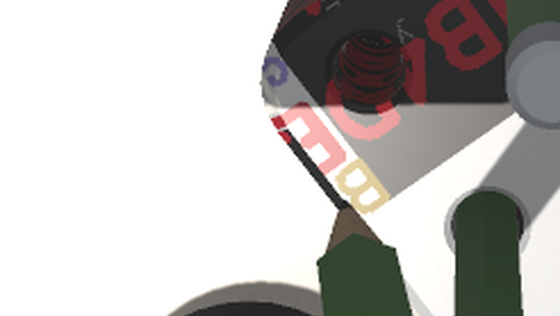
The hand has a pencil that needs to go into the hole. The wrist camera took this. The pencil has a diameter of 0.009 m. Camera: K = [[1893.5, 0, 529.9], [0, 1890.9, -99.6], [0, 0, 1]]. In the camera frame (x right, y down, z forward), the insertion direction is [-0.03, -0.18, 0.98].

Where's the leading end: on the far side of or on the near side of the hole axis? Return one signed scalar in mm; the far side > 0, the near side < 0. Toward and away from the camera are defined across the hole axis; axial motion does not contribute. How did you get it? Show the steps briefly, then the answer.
Leading end at [344, 203], hole at [368, 72]
Gap along the axis ≈ 41.9 mm
Pushed straight in, it lands at [366, 95]
Its miss has a component of 22.9 px to the far side
Scale that way ≈ 7.42 px/mm
Offset = 22.9 / 7.42 = 3.1 mm
Final answer: 3.1

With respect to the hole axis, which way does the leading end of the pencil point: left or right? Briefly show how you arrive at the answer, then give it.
Leading end at [344, 203]
20 mm back along its center line: [358, 273]
If it were straight, that would be at [330, 272]
The difference has a component of 27.2 px right
At about 10.2 px/mm, that's 27.2 / 10.2 = 2.7 mm
Its tail end leans asin(2.7 / 20) = 8° that way, so its leading end points left
Final answer: Left

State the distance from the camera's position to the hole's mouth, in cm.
24.8 cm

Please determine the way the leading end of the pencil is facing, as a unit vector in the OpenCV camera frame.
[-0.16, -0.19, 0.97]

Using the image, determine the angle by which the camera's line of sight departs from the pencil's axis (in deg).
20

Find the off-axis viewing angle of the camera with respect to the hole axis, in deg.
16

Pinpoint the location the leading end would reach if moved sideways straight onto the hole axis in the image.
[347, 176]
